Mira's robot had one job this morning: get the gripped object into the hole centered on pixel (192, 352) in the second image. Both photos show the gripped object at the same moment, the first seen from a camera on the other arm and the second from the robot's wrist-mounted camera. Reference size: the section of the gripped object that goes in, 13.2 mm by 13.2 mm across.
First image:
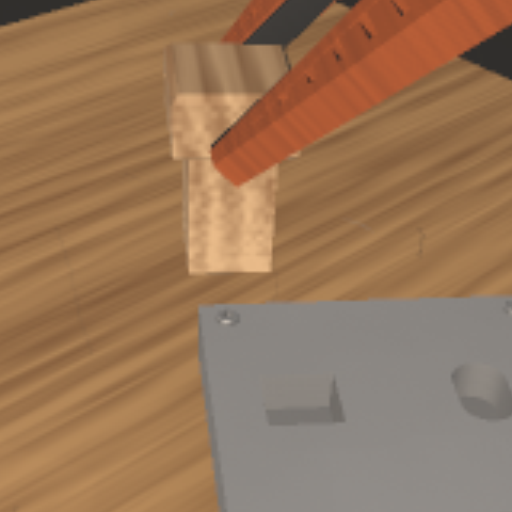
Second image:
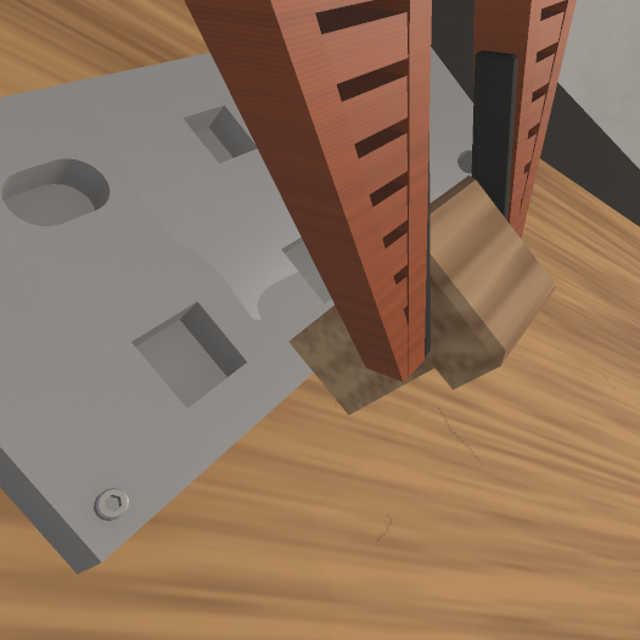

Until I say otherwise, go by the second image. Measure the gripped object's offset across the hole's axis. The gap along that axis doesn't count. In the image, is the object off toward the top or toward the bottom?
Bottom
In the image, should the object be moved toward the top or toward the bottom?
Top
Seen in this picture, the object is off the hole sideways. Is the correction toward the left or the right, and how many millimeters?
Toward the left, 11.9 mm
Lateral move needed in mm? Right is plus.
-11.9 mm
